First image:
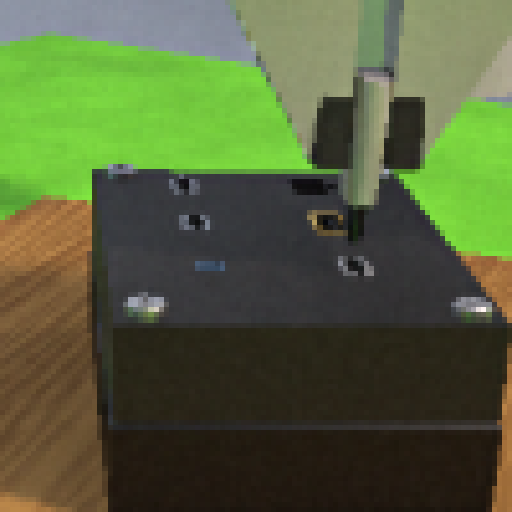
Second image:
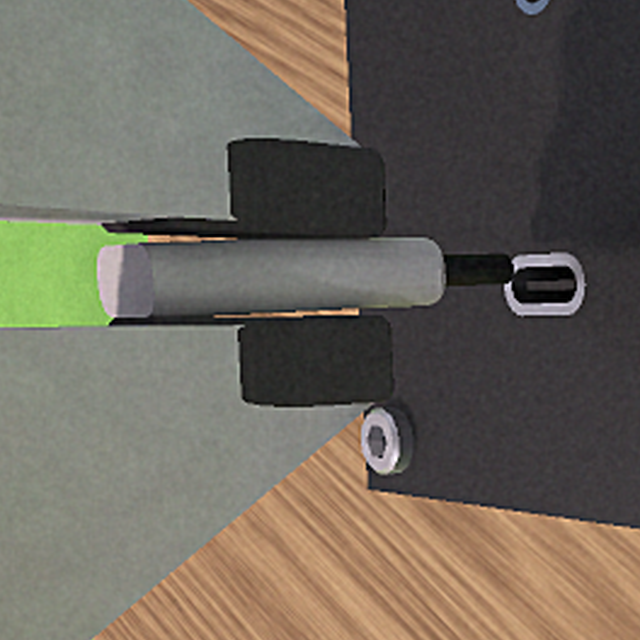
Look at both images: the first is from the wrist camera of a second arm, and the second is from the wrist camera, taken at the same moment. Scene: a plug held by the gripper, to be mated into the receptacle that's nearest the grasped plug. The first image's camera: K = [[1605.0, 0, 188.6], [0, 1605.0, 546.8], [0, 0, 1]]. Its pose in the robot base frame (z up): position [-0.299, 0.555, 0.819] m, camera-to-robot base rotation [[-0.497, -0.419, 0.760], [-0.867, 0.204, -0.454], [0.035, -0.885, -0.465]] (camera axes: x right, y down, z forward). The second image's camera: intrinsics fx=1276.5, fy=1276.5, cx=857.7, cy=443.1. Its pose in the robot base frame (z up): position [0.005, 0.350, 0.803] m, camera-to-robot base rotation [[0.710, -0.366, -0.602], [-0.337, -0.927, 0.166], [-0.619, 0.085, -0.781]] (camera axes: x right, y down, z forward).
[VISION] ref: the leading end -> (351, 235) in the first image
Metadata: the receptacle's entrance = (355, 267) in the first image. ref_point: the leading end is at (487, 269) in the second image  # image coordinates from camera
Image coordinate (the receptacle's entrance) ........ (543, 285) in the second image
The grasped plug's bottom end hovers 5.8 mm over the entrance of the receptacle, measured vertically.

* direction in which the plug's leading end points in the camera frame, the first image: [-0.09, 0.85, 0.51]
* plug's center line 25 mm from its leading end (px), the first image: (371, 93)
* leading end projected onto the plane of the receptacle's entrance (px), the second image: (543, 271)
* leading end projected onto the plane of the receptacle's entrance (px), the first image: (348, 267)
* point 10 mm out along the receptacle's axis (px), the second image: (444, 283)
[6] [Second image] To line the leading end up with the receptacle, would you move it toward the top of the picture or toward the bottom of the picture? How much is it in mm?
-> down, 1.2 mm
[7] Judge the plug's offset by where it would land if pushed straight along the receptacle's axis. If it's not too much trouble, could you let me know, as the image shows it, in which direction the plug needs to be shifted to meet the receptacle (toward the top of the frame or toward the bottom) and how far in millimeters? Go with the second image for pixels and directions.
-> Toward the bottom of the frame, 1.2 mm
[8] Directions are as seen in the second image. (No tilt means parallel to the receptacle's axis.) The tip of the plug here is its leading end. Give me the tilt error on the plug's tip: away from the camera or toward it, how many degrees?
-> Toward the camera, 3.5°
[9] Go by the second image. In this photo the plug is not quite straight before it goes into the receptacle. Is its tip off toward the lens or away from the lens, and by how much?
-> Toward the lens, 3.5°
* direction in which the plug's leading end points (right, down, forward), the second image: [0.67, -0.13, 0.73]
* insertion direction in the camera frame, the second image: [0.62, -0.08, 0.78]
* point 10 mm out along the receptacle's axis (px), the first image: (359, 211)
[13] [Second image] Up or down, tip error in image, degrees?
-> Up 2.8°
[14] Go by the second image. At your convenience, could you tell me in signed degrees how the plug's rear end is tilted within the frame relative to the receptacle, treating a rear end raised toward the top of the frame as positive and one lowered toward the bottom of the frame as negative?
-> -2.8°
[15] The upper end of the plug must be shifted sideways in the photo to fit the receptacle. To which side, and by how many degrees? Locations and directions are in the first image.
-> Left, 3.4°
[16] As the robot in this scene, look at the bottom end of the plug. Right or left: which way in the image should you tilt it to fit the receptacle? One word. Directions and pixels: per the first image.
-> right
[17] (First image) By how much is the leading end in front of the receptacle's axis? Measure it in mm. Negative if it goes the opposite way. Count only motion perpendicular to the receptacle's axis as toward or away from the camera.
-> 0.2
